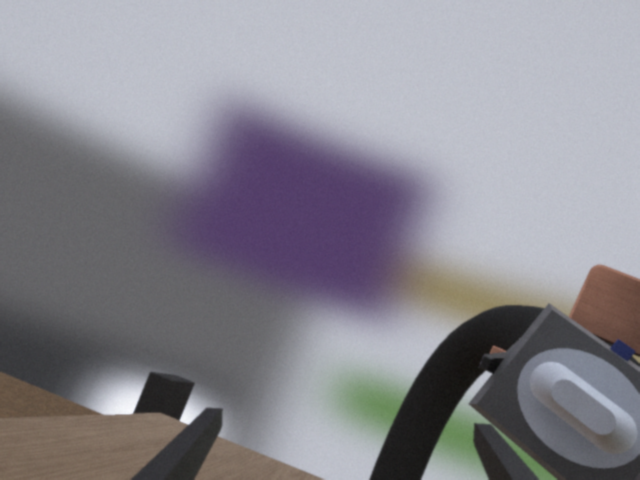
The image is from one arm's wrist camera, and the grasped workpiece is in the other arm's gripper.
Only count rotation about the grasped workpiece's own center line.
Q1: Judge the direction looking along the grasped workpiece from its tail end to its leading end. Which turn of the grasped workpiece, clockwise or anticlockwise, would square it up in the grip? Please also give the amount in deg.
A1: Clockwise, 15°

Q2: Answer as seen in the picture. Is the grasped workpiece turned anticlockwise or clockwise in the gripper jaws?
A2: Clockwise
